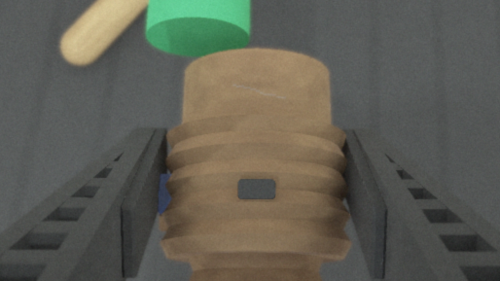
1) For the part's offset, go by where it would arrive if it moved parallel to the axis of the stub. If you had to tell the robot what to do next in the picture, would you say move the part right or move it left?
I'd say move it left.
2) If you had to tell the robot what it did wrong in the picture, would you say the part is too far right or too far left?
I'd say it's too far right.
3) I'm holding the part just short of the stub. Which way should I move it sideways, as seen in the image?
Left.
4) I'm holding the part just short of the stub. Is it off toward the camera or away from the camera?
It's off away from the camera.
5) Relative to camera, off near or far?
Far
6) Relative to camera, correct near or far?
Near
